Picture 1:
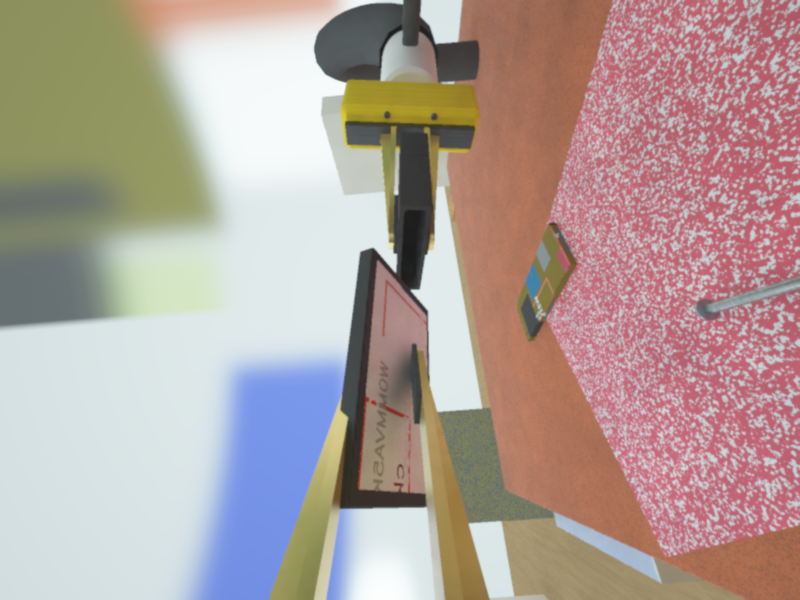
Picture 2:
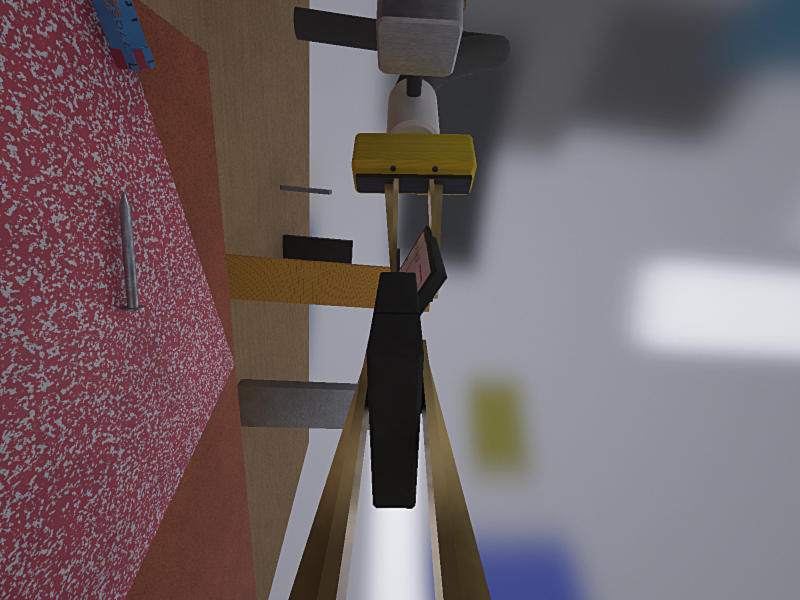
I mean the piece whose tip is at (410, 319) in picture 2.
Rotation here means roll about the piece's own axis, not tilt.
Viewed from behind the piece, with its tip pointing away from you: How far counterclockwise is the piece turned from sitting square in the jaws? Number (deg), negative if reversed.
29
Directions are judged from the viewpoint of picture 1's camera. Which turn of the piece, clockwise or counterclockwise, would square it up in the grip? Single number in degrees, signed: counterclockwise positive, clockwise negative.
-29
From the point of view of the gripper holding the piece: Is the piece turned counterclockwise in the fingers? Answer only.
Yes
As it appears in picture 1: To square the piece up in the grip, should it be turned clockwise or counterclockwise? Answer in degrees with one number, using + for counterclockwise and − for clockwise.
-29
